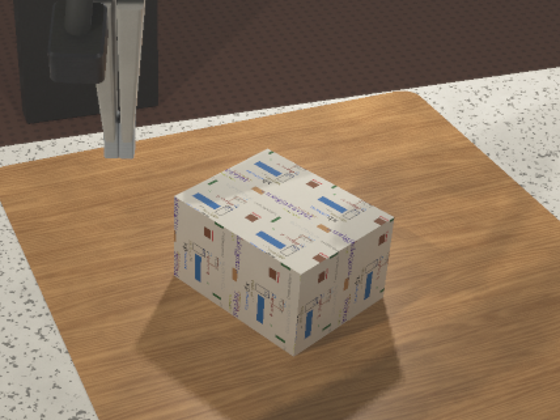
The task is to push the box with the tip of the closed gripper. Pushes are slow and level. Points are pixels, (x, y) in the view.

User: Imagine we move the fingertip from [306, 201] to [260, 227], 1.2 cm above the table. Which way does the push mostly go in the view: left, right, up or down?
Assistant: left

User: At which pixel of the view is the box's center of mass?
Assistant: [280, 247]

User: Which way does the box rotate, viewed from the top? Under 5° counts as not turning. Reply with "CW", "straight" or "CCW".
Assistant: CCW
